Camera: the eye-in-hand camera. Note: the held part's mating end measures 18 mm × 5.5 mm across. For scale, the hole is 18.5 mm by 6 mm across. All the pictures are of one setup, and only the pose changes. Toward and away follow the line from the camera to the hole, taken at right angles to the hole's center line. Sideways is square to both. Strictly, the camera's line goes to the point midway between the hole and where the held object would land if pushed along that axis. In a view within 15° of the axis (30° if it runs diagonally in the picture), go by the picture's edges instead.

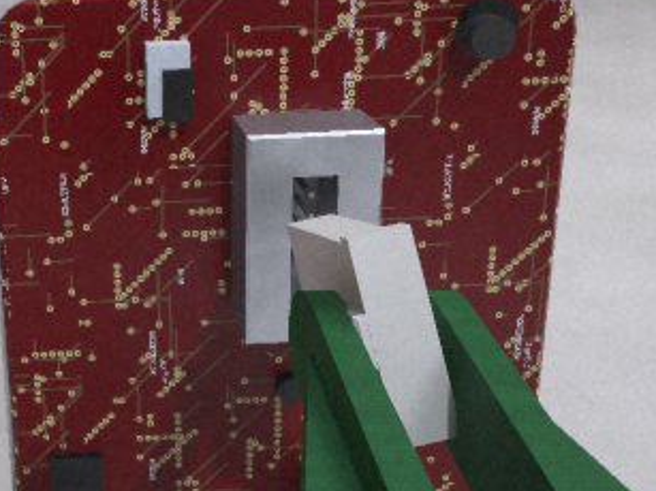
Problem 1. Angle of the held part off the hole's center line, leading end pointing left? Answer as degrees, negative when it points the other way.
0
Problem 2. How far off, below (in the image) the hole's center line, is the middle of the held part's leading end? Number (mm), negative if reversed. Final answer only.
0.6
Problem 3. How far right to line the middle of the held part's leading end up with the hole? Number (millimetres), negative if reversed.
2.4
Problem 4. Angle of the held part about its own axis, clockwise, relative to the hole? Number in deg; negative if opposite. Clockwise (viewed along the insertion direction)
-10
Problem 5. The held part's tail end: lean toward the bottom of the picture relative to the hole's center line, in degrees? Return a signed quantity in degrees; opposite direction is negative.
-18

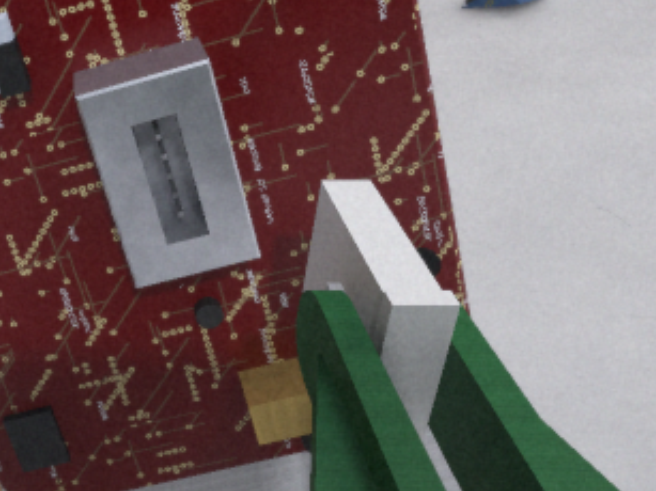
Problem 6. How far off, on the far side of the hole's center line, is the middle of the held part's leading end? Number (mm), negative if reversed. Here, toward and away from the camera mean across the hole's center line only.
7.9
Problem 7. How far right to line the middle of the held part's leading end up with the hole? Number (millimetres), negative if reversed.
-15.2
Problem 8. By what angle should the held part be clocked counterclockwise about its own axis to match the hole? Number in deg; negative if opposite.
18
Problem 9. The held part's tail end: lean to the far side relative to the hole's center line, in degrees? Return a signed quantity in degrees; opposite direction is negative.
6

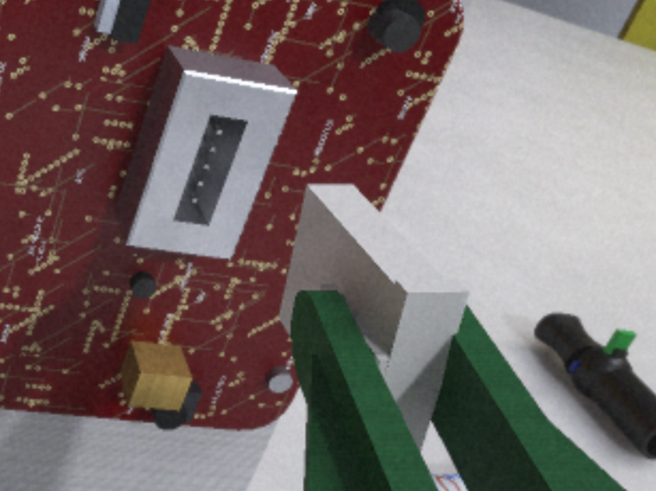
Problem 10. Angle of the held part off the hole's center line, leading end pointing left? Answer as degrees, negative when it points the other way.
2
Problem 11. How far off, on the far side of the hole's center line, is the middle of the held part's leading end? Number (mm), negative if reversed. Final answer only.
-2.9
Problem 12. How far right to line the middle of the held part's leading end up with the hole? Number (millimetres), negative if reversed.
-5.9
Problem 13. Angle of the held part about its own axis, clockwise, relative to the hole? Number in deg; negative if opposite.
-9
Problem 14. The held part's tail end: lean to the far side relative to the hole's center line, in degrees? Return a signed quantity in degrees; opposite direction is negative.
-2
